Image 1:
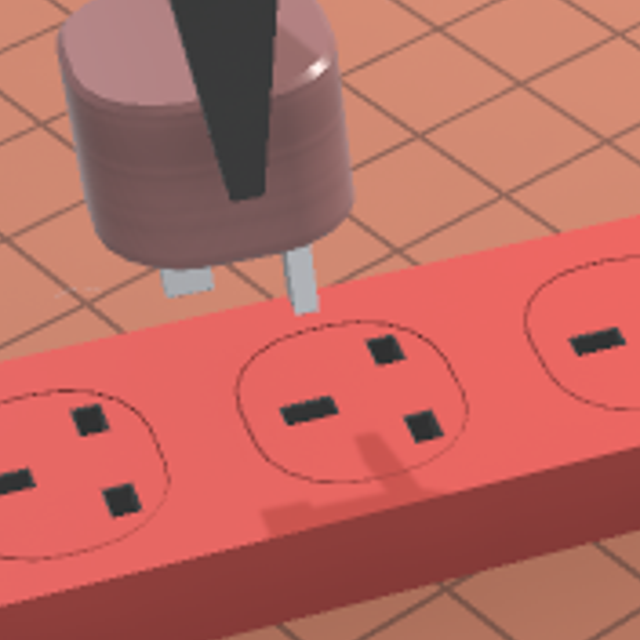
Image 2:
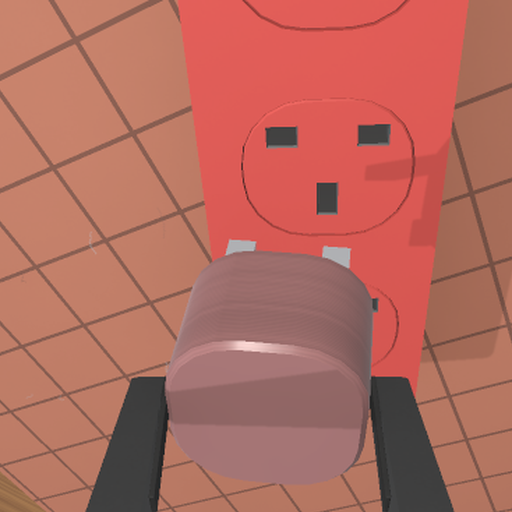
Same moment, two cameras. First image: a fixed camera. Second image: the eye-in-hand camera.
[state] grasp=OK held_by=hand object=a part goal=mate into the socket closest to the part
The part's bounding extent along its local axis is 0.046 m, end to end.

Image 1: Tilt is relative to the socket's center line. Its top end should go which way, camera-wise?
Toward the camera.

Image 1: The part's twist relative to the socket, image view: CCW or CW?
CW

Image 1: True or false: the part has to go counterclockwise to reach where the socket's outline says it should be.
True.

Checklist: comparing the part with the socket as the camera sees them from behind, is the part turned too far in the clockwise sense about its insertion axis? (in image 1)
Yes

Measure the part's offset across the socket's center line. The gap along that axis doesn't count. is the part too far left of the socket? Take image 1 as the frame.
yes

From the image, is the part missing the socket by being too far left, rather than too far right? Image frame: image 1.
Yes

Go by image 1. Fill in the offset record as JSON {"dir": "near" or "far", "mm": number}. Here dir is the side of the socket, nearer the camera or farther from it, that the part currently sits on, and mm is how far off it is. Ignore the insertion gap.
{"dir": "far", "mm": 6.0}

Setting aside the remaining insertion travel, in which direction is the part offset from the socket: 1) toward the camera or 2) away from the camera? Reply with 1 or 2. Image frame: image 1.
2
